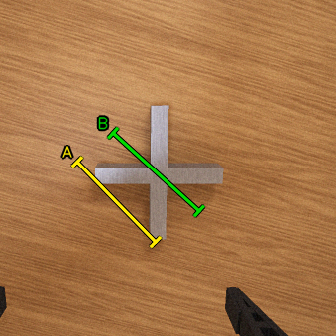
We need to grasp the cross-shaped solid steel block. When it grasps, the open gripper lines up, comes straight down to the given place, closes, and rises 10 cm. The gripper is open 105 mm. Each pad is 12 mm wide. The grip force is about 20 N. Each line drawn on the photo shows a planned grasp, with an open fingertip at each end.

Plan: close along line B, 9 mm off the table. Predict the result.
It's held firmly, and lifts cleanly.
